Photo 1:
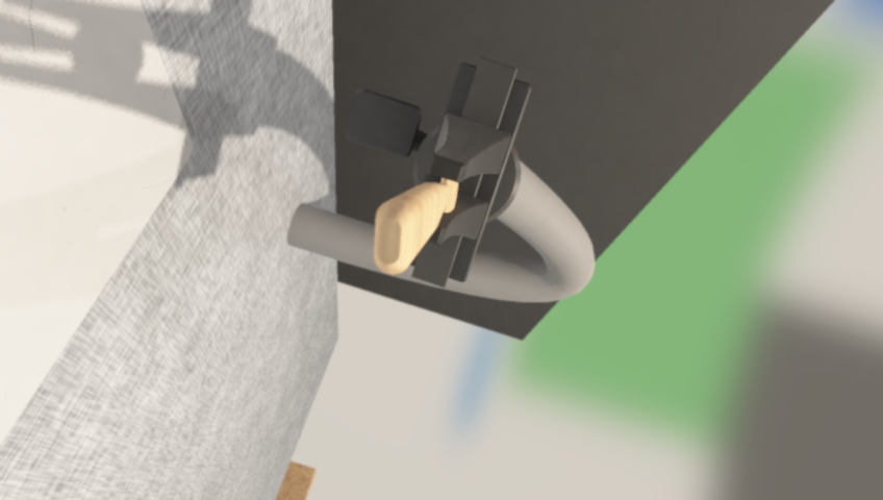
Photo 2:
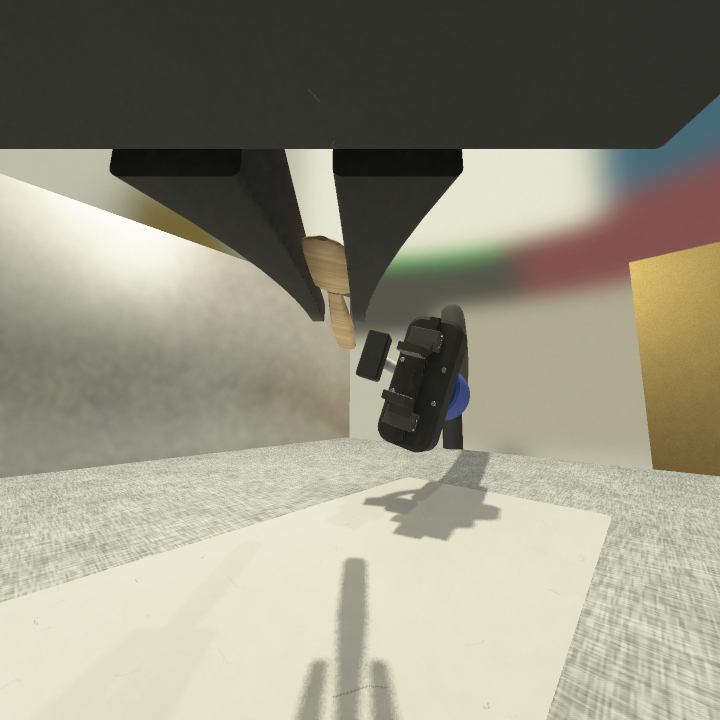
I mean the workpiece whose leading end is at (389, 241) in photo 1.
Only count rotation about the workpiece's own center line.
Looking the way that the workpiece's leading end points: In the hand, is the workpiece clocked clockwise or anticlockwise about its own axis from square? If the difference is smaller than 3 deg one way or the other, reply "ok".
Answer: clockwise
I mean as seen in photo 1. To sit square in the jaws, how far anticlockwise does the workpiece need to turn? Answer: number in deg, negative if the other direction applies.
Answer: -13
